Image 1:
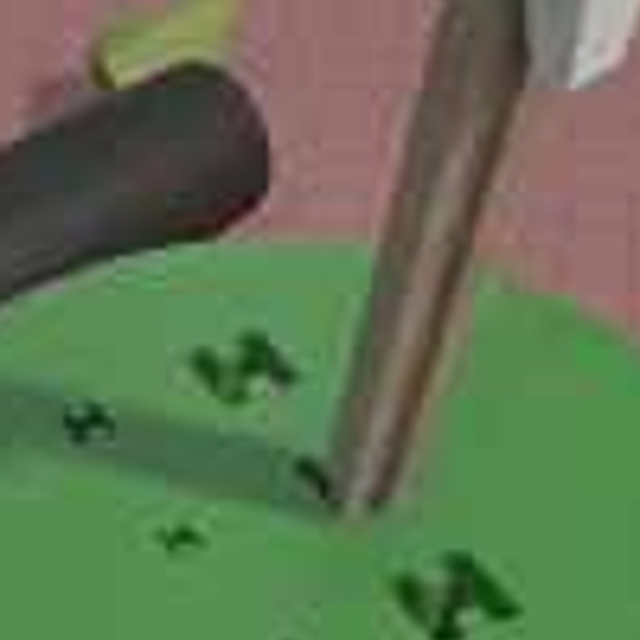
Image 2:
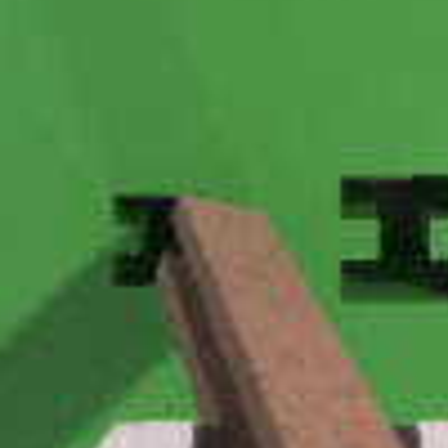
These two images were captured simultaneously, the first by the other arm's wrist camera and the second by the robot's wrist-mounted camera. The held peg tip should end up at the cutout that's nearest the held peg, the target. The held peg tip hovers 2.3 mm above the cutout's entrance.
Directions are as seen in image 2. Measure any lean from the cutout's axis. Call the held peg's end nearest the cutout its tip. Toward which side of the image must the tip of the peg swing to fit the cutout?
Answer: Right
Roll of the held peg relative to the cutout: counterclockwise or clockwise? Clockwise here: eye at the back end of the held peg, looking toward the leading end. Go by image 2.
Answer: Clockwise
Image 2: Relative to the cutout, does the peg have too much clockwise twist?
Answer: Yes.
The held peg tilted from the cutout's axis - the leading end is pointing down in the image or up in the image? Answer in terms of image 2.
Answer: Up
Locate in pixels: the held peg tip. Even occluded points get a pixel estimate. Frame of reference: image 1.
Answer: (365, 483)
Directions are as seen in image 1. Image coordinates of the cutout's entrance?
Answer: (339, 474)
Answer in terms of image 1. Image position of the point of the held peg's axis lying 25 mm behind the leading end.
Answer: (415, 314)
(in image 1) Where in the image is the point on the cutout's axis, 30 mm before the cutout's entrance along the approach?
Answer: (381, 246)
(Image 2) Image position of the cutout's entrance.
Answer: (158, 240)
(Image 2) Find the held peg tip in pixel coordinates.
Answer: (209, 244)
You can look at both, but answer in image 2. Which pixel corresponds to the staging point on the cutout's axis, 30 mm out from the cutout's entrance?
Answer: (137, 316)
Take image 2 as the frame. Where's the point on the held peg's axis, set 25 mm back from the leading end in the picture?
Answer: (241, 316)
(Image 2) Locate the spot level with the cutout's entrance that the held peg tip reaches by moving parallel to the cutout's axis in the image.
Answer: (210, 239)
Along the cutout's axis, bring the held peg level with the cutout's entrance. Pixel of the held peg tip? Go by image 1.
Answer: (362, 499)
